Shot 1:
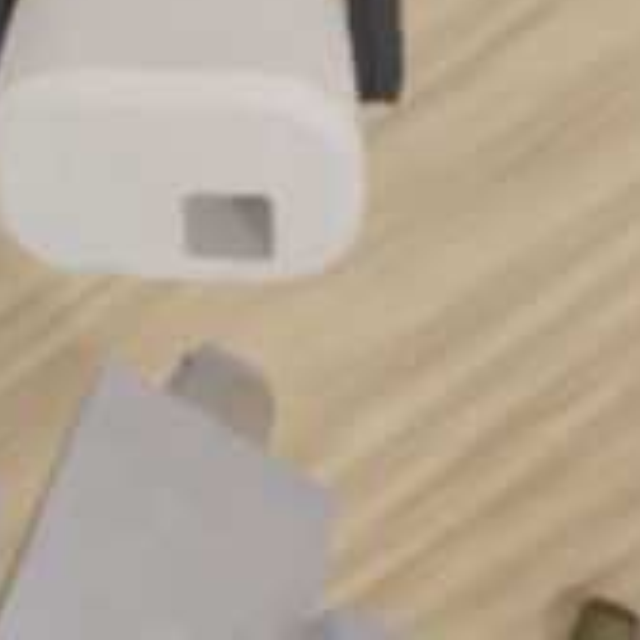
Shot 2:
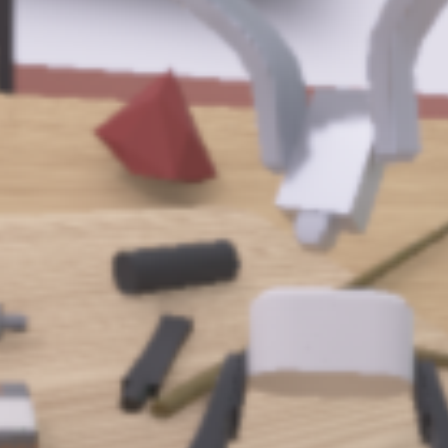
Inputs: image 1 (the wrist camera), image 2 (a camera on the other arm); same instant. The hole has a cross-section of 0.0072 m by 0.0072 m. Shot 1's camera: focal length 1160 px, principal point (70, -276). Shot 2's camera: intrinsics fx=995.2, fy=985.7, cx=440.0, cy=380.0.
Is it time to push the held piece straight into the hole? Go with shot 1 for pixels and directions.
Not yet. Tilt the held piece's rear end 15 degrees to the right, pivoting on its tip. Roll it 24 degrees anticlockwise, as seen from its rear end. Then push it straight in.

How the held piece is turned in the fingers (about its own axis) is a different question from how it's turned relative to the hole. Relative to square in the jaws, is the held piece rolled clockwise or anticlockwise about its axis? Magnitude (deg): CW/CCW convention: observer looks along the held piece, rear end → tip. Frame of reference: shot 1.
0 degrees

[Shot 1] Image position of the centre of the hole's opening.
(227, 228)

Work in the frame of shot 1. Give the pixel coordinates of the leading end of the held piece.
(224, 373)

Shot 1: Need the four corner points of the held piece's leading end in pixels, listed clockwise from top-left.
(205, 338), (266, 374), (242, 407), (184, 372)

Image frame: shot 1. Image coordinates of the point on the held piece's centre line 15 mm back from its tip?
(153, 597)

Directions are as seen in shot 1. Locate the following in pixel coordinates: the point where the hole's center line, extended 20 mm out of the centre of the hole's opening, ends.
(222, 480)

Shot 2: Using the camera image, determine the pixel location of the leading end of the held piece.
(310, 248)

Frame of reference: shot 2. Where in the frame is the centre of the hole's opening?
(308, 308)

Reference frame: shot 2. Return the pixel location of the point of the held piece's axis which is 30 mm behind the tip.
(353, 118)

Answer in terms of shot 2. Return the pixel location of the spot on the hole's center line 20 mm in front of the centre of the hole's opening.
(312, 213)

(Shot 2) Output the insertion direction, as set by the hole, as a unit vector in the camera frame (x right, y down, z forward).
[0.00, 0.97, -0.24]

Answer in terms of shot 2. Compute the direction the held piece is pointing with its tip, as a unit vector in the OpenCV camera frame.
[-0.26, 0.93, -0.27]

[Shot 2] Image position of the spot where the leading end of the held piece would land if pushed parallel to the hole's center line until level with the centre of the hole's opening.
(308, 308)

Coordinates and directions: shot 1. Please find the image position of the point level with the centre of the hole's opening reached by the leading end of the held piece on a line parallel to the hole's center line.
(227, 228)

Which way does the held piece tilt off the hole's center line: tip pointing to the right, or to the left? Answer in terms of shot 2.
left

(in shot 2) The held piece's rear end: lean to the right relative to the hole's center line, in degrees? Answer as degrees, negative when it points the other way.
15

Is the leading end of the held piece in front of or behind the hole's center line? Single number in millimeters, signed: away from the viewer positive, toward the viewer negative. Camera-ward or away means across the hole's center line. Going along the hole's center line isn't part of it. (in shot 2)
0.0
